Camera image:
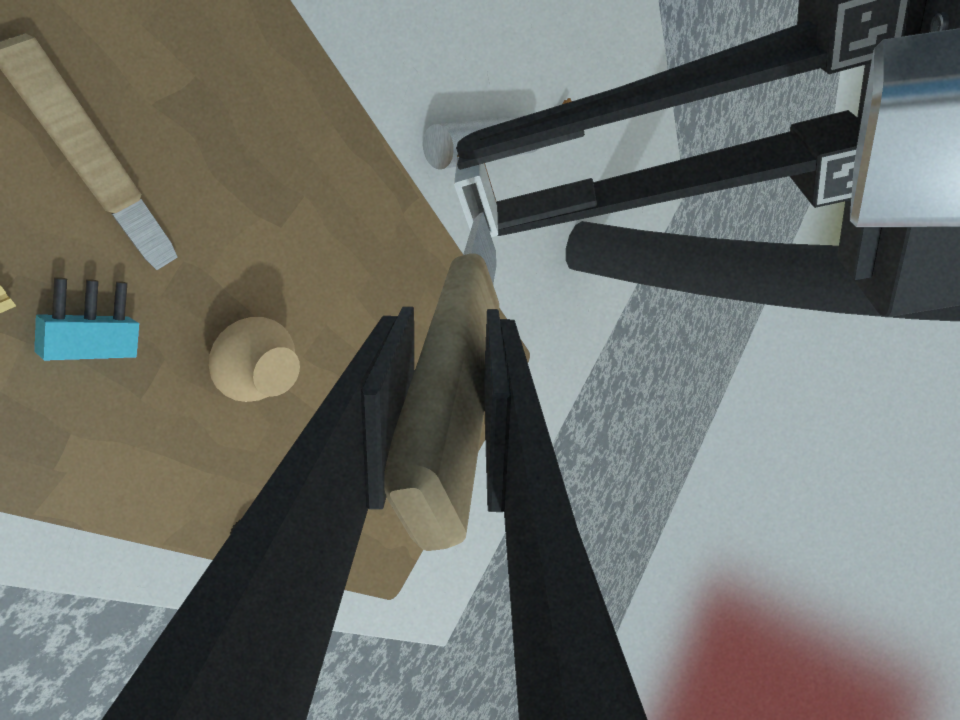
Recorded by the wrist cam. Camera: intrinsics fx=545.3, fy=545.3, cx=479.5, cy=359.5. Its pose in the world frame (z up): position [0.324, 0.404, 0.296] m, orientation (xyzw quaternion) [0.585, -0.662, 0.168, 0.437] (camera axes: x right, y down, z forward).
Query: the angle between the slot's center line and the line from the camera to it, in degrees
26
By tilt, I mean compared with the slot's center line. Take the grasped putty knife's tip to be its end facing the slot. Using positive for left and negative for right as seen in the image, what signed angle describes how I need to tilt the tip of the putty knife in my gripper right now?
5°
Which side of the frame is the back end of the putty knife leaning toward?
Left
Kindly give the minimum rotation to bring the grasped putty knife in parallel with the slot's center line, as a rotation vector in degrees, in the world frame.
[6, -2, 6]
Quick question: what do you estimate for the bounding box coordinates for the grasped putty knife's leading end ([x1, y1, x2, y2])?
[479, 212, 495, 251]
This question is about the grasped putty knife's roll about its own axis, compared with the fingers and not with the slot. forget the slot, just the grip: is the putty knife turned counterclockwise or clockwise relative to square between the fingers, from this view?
counterclockwise
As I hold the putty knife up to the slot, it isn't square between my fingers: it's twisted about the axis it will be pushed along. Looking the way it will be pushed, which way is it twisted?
Counterclockwise
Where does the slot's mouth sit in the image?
[476, 210]
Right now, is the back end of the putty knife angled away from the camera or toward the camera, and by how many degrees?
Toward the camera, 6 degrees
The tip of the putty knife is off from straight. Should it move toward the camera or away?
toward
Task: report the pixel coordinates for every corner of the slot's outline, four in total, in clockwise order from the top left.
[461, 187], [475, 183], [491, 231], [478, 235]
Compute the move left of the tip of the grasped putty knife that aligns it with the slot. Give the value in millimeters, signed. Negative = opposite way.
3.4
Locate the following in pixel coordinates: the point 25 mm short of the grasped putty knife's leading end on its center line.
[479, 269]
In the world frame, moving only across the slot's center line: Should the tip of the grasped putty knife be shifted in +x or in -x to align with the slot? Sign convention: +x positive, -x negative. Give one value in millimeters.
-1.7
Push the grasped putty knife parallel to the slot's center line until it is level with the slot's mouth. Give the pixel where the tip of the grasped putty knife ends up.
[487, 205]
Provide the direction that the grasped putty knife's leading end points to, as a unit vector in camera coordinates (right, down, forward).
[0.10, -0.57, 0.82]
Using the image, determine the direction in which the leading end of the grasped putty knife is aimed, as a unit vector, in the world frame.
[0.22, -0.81, -0.55]
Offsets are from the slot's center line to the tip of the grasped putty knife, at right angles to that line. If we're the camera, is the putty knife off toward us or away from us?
toward us
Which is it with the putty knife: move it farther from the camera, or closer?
Move it farther from the camera, 1.6 mm.
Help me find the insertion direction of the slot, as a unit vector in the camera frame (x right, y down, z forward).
[0.01, -0.66, 0.75]
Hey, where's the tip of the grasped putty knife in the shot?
[488, 232]
